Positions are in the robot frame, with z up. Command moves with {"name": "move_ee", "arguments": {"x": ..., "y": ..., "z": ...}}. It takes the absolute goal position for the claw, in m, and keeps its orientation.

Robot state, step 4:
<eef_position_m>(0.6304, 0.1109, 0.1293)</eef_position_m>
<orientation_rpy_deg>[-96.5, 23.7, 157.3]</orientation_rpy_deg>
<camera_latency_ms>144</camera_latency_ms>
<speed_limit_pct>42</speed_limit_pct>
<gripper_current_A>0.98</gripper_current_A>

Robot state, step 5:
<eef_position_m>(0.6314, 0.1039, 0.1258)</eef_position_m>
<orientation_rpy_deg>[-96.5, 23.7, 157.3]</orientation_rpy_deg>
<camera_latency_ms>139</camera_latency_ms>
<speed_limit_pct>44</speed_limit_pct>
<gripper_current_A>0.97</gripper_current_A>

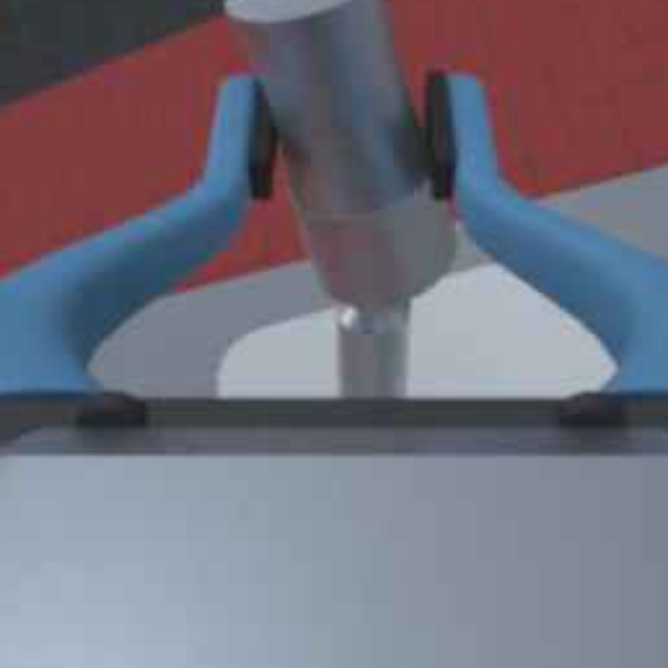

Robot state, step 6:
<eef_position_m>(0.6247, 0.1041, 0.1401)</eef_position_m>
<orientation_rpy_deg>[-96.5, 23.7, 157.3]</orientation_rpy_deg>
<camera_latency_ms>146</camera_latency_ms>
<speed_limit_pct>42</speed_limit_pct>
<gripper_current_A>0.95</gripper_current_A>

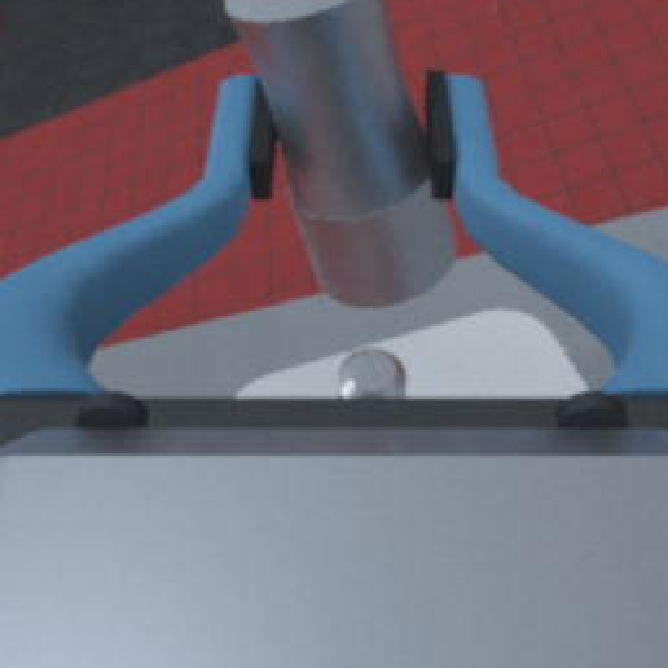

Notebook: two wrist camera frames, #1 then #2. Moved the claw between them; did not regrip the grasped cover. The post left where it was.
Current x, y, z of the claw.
(0.6247, 0.1041, 0.1401)
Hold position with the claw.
{"name": "move_ee", "arguments": {"x": 0.6247, "y": 0.1041, "z": 0.1401}}
